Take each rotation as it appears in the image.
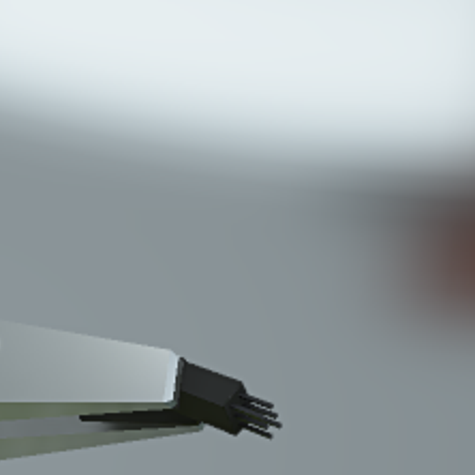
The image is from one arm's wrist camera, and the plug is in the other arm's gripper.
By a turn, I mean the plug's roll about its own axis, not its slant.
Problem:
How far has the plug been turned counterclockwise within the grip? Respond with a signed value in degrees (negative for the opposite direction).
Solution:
-21

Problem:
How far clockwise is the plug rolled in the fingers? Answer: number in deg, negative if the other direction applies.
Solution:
21
